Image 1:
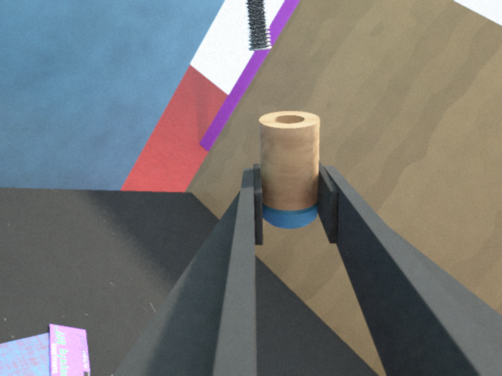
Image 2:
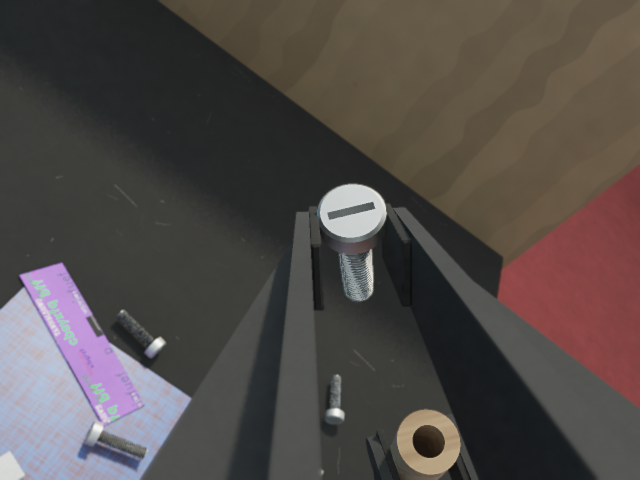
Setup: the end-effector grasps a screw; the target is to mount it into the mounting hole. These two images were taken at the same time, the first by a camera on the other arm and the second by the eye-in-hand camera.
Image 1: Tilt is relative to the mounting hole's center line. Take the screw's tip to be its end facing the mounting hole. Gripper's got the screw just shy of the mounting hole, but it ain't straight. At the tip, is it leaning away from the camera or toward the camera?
Toward
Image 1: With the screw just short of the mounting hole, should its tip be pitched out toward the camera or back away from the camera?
Back away from the camera
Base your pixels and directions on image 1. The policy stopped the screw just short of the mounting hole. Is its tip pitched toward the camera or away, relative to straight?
Its tip is pitched toward the camera.
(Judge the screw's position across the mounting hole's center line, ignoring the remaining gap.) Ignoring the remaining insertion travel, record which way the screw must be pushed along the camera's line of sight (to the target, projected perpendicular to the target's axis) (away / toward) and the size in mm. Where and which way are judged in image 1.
Toward, 40.3 mm
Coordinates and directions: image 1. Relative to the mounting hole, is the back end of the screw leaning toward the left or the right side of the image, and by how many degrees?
Toward the left side, 4 degrees
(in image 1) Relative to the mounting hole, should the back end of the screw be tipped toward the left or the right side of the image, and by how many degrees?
Toward the right side, 4 degrees
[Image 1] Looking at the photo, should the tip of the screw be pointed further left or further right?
It should be pointed further left.
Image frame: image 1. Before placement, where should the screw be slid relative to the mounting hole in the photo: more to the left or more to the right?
It should be slid more to the right.
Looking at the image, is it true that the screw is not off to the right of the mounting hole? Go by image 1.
Yes
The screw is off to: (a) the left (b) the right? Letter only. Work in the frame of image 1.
a
